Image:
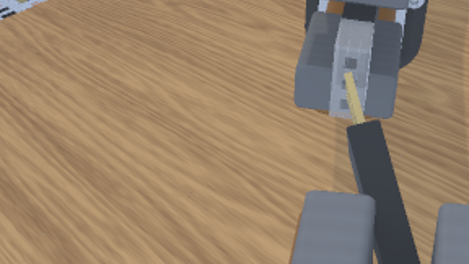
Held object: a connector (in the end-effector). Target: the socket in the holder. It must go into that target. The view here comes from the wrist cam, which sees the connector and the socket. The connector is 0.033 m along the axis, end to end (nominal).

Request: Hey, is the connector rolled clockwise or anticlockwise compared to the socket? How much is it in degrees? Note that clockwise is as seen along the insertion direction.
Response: Anticlockwise, 10°
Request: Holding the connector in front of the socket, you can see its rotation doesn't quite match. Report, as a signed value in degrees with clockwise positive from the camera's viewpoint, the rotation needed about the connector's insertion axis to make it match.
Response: +10 degrees
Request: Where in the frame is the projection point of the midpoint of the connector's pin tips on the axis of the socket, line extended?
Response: [345, 100]
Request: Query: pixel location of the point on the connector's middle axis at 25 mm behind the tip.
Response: [395, 254]
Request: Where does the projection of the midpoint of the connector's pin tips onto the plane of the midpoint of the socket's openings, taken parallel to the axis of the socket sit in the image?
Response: [351, 70]
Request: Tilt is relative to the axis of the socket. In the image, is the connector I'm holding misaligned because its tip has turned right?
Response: No
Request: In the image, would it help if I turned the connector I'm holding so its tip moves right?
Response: Yes
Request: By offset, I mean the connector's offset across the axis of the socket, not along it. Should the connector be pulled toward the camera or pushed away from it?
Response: pushed
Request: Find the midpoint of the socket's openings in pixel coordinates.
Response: [348, 85]
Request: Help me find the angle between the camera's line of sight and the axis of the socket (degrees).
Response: 31°
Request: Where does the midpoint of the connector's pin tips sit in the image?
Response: [348, 85]
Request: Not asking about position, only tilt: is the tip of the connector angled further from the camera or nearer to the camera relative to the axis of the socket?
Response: Nearer
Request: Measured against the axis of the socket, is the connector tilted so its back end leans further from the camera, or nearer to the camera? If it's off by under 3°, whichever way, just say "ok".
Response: Further
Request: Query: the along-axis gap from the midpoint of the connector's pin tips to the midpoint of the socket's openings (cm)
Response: 0.42 cm
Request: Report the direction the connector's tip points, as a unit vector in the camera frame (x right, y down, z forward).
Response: [-0.27, -0.92, 0.28]
